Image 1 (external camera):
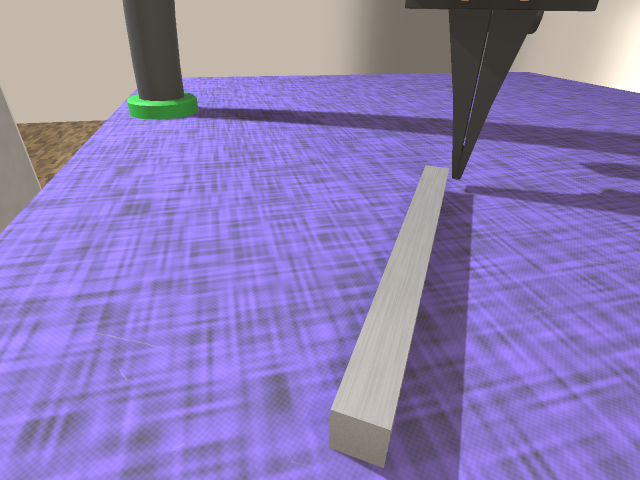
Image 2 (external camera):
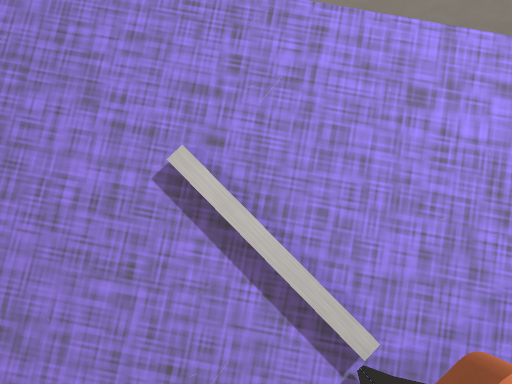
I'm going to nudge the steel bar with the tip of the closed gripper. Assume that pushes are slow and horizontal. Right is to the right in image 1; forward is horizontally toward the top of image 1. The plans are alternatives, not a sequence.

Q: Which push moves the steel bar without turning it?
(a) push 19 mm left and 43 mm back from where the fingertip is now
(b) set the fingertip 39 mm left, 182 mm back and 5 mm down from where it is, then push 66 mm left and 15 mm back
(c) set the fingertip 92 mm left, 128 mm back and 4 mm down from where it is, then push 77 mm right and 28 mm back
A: (a)
